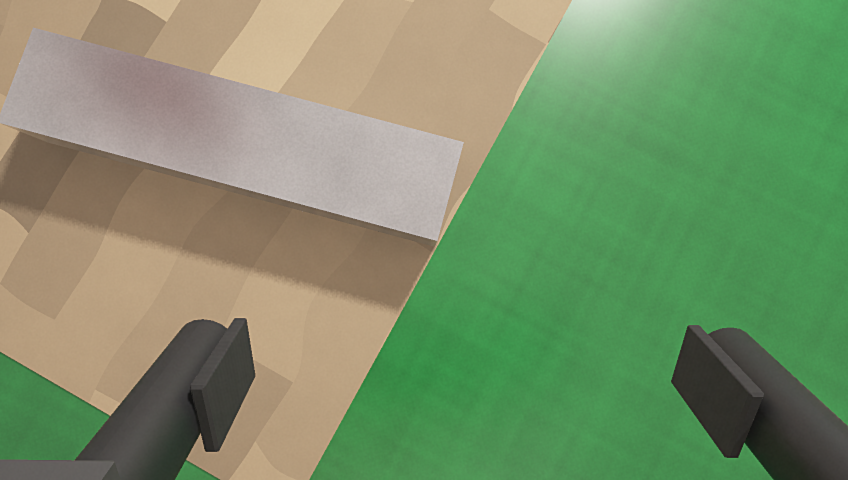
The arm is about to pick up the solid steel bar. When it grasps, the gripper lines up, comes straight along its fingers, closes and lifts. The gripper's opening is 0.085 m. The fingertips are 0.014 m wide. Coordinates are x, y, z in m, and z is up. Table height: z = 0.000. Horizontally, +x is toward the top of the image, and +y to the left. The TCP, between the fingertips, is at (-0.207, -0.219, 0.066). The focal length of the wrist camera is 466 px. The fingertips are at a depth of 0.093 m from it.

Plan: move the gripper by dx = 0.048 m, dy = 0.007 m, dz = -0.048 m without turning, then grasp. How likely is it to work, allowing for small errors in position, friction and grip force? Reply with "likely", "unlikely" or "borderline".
unlikely

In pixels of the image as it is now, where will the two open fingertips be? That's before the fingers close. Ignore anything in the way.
(289, 171) and (562, 177)

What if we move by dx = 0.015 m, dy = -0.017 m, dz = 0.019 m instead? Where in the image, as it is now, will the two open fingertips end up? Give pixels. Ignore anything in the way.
(318, 269) and (837, 278)

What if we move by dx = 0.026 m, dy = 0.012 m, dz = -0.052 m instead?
(274, 241) and (543, 246)

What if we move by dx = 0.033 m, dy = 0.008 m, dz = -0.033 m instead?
(269, 209) and (575, 214)

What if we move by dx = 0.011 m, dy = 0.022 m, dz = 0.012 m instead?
(104, 290) and (587, 297)

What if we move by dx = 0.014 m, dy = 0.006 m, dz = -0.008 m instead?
(241, 277) and (627, 284)
